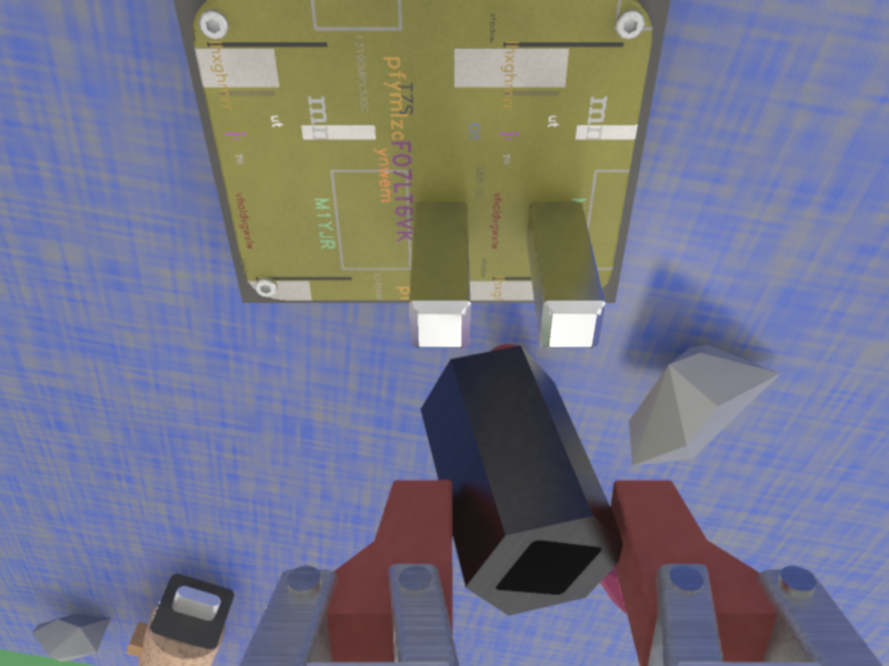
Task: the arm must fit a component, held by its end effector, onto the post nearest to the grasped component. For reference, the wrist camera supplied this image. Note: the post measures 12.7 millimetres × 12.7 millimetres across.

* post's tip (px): (439,330)
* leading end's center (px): (487,394)
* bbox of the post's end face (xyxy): [413, 311, 465, 349]
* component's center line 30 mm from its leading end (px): (532,522)
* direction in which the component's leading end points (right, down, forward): [-0.21, -0.64, 0.74]
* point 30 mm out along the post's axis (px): (438,442)
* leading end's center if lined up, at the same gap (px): (438,392)
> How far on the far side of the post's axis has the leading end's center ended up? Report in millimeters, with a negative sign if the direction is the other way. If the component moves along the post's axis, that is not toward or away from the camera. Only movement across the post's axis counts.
+0.8
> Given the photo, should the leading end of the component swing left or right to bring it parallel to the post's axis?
right
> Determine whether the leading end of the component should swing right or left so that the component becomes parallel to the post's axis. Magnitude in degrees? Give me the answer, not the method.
right, 12 deg
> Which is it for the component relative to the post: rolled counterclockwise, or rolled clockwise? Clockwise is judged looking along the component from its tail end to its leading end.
clockwise
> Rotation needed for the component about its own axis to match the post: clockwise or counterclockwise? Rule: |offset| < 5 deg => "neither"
counterclockwise
